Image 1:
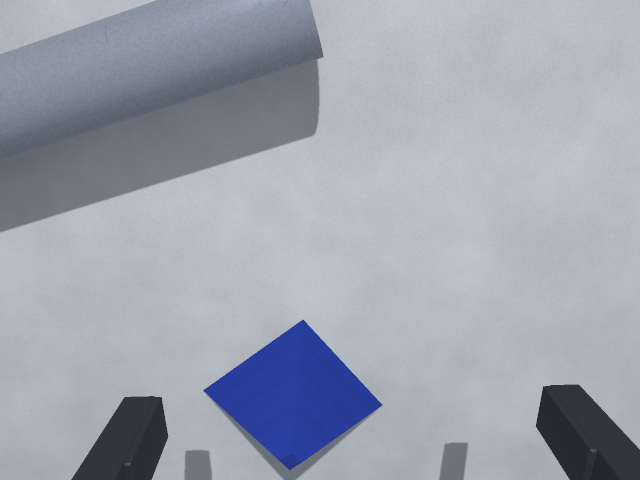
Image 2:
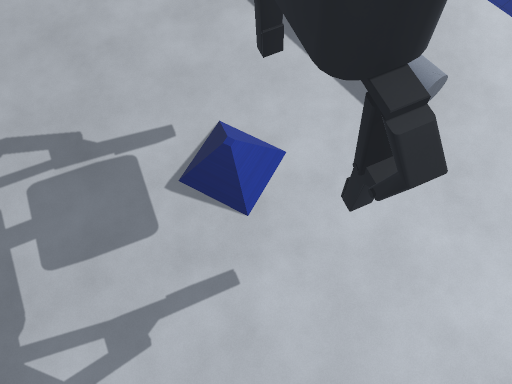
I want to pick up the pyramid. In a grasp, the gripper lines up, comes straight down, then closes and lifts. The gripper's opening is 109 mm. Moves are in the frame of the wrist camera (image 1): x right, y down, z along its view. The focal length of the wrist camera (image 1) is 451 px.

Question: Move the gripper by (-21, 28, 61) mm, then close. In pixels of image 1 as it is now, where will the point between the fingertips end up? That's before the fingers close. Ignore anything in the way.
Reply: (293, 422)

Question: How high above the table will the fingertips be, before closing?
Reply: 16 mm

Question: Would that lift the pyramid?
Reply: No.
